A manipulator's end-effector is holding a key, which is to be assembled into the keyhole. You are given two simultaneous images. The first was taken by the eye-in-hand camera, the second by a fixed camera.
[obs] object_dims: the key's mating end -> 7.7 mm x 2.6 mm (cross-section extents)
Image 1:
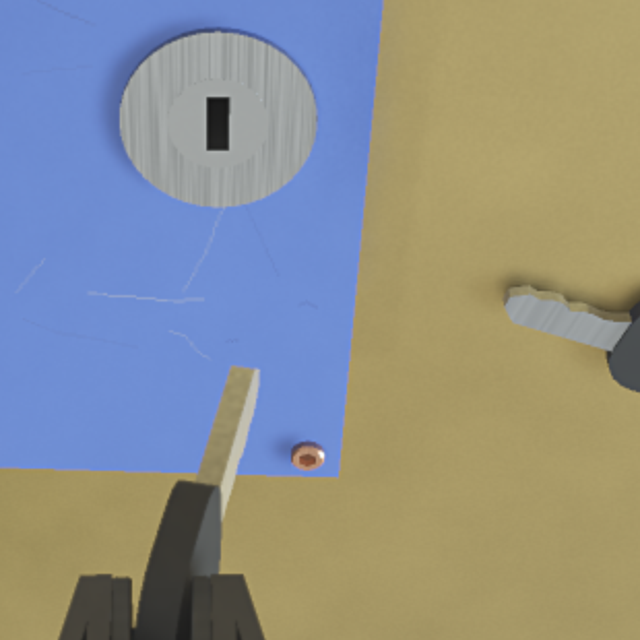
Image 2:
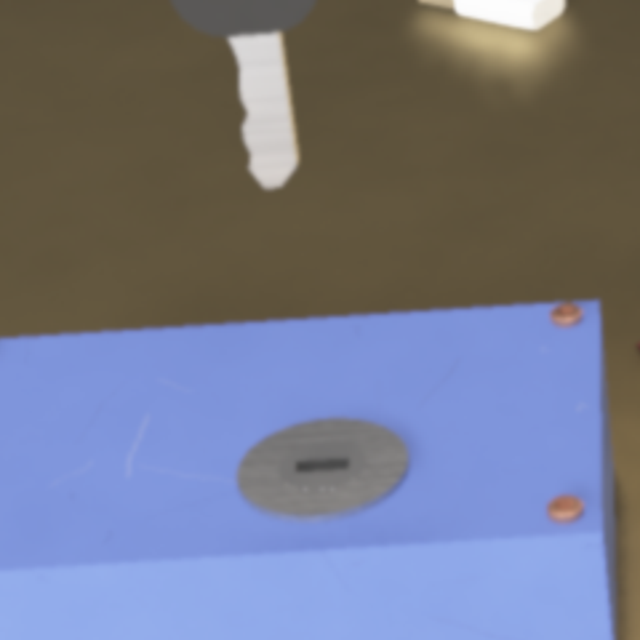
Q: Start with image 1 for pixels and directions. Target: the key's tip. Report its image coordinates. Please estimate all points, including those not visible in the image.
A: (247, 375)
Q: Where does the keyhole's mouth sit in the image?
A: (217, 124)
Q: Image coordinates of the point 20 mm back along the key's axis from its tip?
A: (208, 507)
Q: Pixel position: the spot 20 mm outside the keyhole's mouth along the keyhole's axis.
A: (212, 208)
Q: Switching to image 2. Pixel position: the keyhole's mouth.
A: (322, 465)
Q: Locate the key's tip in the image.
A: (273, 184)
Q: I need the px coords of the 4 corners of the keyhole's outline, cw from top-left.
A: (296, 461), (349, 457), (348, 469), (295, 472)
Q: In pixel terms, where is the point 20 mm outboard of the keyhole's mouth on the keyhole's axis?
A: (305, 356)
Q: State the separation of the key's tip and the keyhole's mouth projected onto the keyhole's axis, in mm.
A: 52.0
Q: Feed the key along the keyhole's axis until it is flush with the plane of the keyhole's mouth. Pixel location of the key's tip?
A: (321, 483)
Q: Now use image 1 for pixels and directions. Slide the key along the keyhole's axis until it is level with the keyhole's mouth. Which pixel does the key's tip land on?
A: (255, 123)
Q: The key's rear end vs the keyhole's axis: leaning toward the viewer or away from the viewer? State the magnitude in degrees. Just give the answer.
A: 1.1° away
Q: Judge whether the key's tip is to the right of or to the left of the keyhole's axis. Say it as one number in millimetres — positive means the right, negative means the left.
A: 5.0
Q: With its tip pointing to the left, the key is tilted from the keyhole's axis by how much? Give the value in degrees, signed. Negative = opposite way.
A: -9.9
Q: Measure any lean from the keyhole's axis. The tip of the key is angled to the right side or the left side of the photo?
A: It is angled to the right side.
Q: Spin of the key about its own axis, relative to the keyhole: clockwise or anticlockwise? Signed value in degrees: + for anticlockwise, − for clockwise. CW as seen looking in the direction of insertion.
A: -0.5
